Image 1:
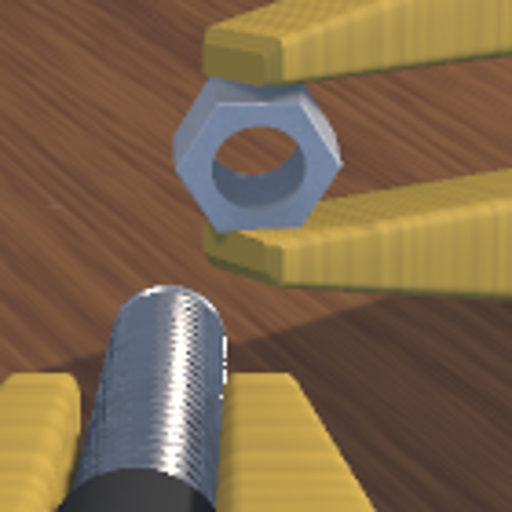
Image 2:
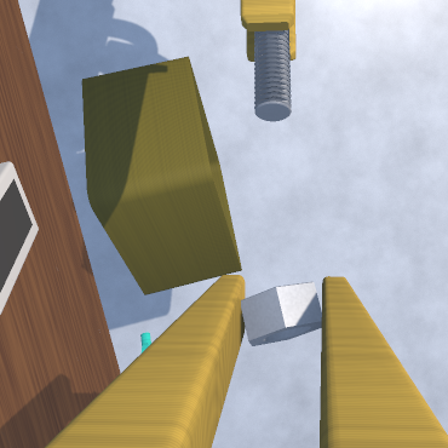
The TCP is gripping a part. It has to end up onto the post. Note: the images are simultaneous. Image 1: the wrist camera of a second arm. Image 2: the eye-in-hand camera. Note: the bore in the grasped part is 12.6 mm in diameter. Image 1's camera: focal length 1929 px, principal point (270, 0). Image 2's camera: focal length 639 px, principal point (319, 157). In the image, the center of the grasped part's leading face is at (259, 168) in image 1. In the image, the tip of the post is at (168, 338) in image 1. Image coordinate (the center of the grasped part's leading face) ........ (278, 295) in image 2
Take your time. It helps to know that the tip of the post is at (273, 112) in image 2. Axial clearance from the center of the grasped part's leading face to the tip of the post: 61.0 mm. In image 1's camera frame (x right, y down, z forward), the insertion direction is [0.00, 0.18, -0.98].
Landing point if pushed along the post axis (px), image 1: (255, 327)

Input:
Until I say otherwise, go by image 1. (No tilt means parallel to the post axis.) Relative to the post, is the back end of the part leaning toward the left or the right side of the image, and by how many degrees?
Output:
Toward the left side, 5 degrees

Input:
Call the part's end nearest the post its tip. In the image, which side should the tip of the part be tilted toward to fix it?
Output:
Left
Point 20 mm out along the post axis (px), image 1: (178, 276)

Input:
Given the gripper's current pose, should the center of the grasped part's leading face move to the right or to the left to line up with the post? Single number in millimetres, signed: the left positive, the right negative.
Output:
8.6

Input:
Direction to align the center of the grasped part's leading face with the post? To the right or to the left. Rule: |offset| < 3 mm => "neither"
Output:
Left

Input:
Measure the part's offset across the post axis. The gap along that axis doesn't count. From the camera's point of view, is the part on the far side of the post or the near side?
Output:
The near side
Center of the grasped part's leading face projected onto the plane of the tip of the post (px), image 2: (275, 97)
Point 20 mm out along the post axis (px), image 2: (273, 169)

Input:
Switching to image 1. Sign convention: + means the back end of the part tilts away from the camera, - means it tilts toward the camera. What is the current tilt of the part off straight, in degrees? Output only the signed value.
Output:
-12
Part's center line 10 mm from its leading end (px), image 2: (287, 333)
